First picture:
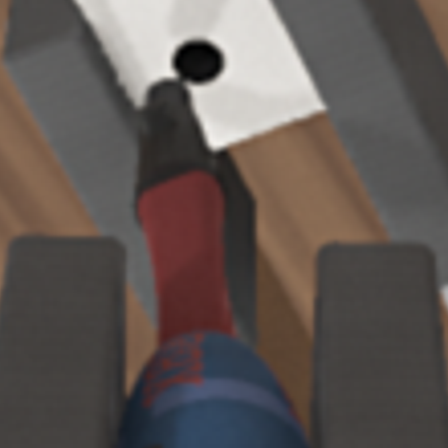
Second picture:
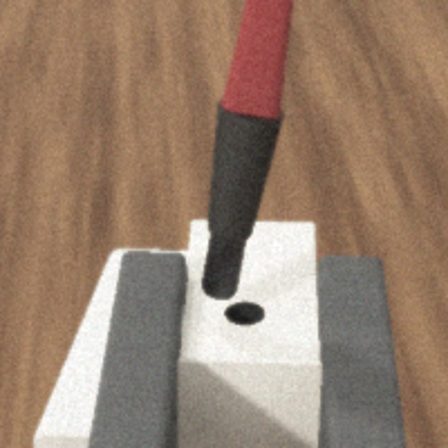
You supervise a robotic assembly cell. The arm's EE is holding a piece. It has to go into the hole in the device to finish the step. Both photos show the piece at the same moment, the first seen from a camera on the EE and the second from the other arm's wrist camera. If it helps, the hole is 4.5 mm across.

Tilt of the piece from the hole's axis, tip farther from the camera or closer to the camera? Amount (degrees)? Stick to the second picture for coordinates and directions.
Closer, 8 degrees
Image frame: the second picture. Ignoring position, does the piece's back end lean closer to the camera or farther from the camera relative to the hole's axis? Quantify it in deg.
Farther, 8 degrees
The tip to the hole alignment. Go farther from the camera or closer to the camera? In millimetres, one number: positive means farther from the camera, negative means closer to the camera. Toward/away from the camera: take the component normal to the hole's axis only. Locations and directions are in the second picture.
0
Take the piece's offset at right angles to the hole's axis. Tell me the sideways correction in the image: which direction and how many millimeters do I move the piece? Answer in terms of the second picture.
Right, 3 mm
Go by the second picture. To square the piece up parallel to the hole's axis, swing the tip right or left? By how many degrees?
Right, 8 degrees
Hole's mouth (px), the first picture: (198, 62)
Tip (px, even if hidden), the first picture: (167, 97)
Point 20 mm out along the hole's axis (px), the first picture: (193, 204)
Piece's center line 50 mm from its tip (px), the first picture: (204, 401)
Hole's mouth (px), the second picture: (244, 313)
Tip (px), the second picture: (218, 293)
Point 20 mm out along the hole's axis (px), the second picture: (248, 147)
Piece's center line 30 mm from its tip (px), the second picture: (266, 23)
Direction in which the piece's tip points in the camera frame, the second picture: [-0.17, 0.95, 0.26]
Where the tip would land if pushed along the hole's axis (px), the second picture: (218, 315)
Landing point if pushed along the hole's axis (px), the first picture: (168, 78)
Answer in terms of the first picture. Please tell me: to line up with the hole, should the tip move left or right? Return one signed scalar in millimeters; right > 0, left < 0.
+2
